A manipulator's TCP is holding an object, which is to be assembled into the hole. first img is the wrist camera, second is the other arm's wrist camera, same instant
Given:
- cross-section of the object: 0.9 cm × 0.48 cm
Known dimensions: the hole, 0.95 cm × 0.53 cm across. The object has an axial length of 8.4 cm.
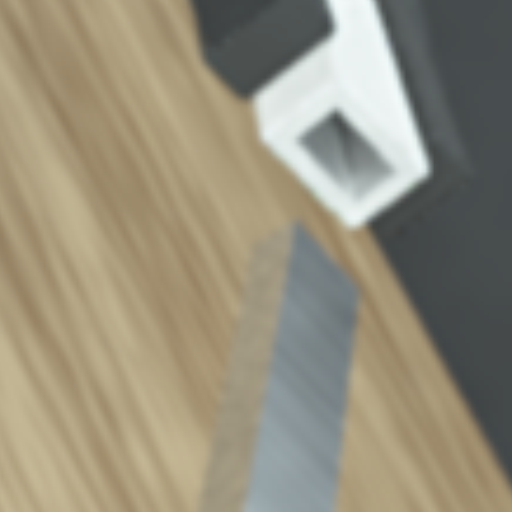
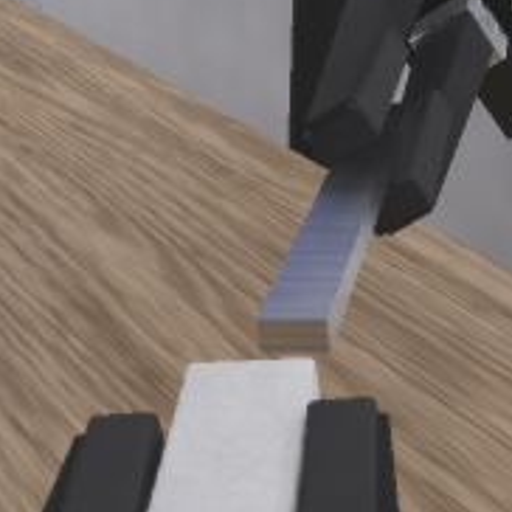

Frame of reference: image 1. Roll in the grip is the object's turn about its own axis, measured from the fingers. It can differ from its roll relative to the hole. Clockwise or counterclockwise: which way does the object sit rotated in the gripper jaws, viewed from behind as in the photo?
Counterclockwise
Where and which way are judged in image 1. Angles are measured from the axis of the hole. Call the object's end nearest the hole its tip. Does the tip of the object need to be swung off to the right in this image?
No.
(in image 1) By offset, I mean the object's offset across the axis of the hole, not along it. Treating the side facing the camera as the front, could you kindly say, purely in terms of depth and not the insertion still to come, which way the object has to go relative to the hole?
Toward the front
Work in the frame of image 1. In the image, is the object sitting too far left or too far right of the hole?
Left
